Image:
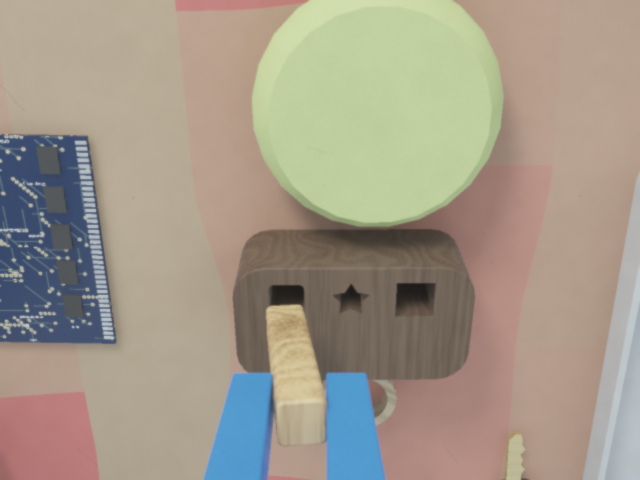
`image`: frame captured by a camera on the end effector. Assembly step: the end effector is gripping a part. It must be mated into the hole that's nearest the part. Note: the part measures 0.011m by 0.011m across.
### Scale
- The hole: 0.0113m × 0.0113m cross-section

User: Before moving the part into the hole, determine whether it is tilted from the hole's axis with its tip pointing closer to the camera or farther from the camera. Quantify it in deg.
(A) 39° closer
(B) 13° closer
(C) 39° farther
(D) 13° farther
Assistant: D
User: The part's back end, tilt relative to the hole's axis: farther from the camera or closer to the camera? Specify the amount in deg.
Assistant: Closer, 13°
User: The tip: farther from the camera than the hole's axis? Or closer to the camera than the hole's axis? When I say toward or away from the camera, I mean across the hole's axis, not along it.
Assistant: Closer
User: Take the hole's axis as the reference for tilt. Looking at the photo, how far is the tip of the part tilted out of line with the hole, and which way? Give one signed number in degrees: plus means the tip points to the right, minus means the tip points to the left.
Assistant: -5°
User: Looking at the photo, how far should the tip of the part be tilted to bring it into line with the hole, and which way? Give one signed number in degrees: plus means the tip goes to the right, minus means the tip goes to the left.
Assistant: 5°
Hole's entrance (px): (286, 300)
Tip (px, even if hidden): (285, 322)
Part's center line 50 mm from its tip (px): (298, 399)
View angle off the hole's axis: 32°
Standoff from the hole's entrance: 13.6 mm
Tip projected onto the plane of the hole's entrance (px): (287, 298)
